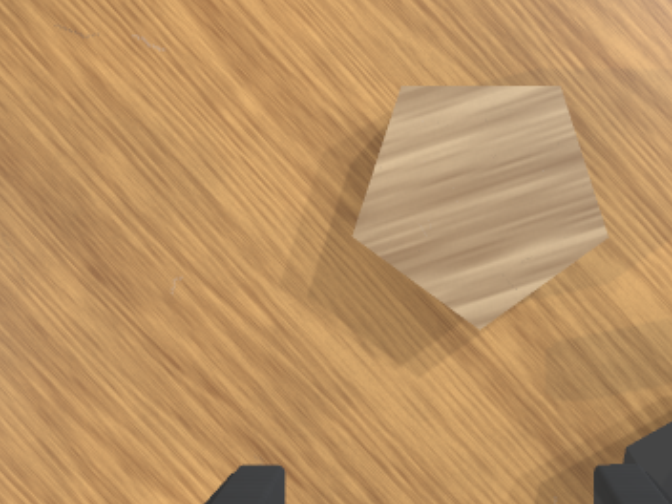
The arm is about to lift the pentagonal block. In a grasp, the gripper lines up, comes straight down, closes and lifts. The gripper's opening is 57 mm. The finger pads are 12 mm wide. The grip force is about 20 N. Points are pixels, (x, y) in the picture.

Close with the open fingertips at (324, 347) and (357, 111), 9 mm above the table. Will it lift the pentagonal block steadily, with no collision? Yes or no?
No
